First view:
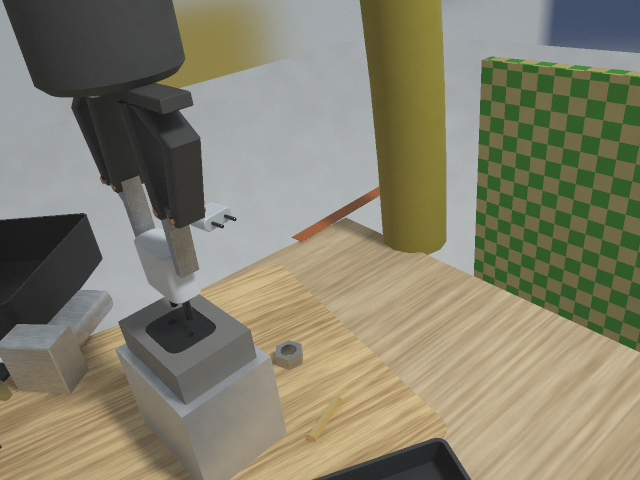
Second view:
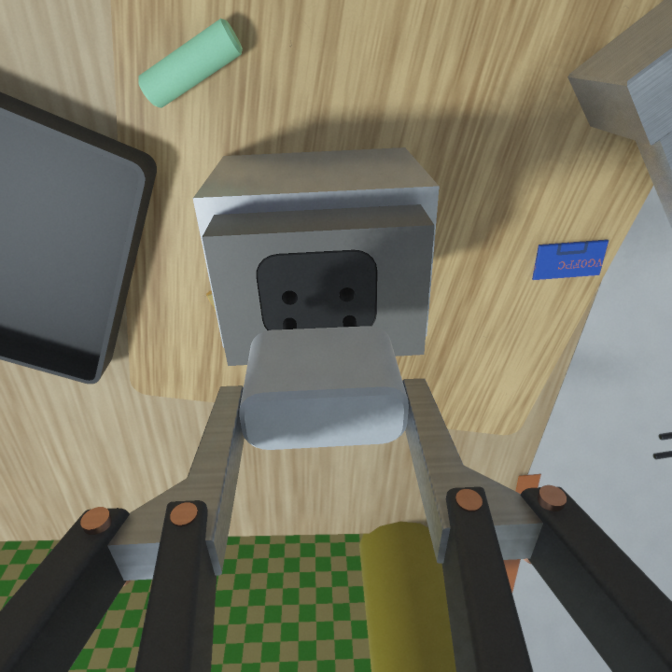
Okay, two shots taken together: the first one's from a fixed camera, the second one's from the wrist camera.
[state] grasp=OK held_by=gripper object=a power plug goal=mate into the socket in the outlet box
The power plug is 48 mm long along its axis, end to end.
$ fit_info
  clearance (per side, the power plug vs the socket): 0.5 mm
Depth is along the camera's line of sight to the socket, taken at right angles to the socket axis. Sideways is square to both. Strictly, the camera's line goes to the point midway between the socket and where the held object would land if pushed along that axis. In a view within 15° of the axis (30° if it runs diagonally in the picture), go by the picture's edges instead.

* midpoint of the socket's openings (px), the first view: (180, 328)
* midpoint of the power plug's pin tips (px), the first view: (182, 311)
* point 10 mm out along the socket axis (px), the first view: (176, 314)
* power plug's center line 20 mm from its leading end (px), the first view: (173, 283)
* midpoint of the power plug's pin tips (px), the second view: (319, 321)
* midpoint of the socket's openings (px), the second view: (318, 296)
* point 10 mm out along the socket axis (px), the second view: (318, 311)
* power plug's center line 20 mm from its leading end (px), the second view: (321, 356)
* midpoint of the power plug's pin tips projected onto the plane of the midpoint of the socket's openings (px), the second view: (319, 307)
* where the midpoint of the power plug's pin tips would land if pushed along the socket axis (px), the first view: (186, 324)

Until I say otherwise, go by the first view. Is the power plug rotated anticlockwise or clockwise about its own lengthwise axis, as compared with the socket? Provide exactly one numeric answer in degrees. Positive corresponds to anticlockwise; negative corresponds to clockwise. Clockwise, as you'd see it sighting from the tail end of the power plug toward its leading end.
-1

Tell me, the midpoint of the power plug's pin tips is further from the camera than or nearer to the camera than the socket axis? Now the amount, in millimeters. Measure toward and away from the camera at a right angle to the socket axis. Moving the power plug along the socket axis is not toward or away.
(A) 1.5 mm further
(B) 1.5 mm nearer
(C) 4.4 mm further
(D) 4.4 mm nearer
A

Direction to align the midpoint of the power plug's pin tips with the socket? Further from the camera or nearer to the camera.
nearer
